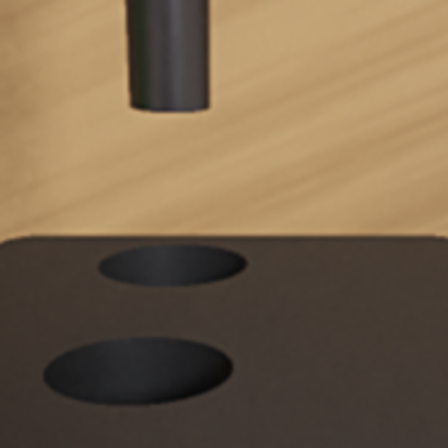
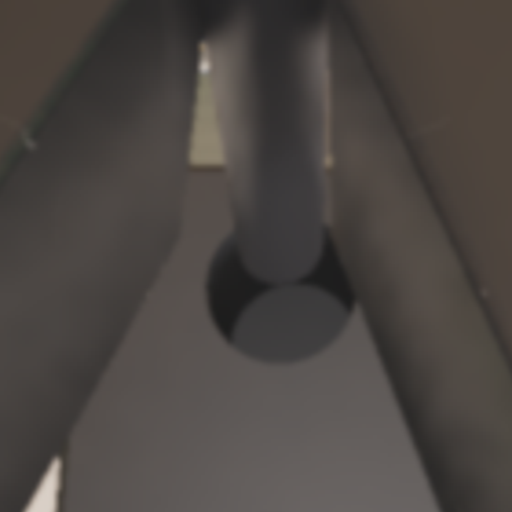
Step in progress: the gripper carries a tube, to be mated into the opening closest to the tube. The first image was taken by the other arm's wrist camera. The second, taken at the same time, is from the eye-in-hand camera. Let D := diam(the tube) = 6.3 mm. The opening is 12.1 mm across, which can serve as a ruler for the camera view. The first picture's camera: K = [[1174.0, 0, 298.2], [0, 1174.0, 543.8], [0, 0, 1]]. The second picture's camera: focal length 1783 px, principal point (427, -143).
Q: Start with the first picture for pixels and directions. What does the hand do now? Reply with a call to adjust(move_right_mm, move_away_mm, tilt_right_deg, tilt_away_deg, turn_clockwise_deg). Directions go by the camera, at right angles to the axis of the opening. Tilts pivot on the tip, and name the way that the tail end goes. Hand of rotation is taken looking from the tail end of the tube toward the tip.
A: adjust(-0.4, -0.9, -2, 0, 0)
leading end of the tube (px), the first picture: (170, 106)
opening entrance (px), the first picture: (173, 264)
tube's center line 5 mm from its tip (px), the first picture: (168, 35)
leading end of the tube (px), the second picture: (280, 241)
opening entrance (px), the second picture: (281, 286)
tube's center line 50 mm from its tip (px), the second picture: (266, 14)
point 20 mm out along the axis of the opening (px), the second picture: (270, 229)
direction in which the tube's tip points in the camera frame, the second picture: [-0.06, 0.41, 0.91]
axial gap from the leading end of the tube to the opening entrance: 12.0 mm
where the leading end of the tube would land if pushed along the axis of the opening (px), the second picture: (286, 274)
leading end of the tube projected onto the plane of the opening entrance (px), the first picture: (178, 261)
